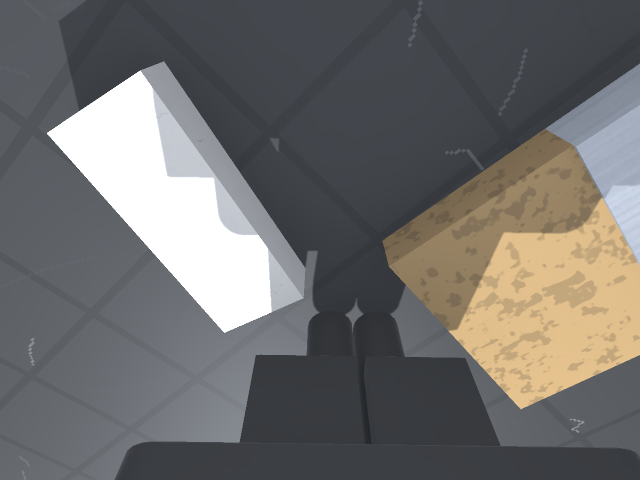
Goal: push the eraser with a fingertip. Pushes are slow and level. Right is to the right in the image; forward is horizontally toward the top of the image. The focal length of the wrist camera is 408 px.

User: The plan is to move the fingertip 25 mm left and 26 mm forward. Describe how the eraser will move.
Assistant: It slides along with almost no turn.

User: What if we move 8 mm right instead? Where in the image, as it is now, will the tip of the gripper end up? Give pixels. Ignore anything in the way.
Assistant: (379, 333)

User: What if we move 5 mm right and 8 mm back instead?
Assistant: (368, 353)

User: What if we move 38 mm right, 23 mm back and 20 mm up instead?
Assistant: (496, 450)
